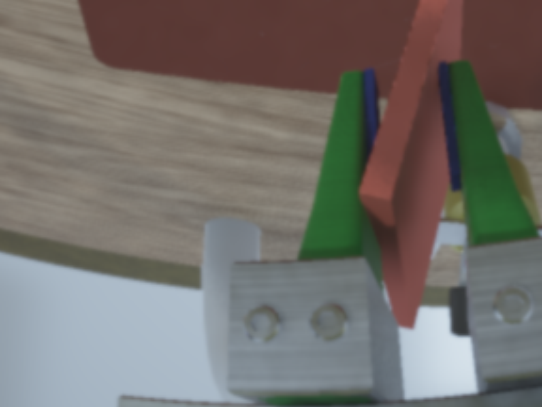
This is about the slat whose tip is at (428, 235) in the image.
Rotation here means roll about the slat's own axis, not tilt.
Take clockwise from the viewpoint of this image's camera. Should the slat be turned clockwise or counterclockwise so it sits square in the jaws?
counterclockwise
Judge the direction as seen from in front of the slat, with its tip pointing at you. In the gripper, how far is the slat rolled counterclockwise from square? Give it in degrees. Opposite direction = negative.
18
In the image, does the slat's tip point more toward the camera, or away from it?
away
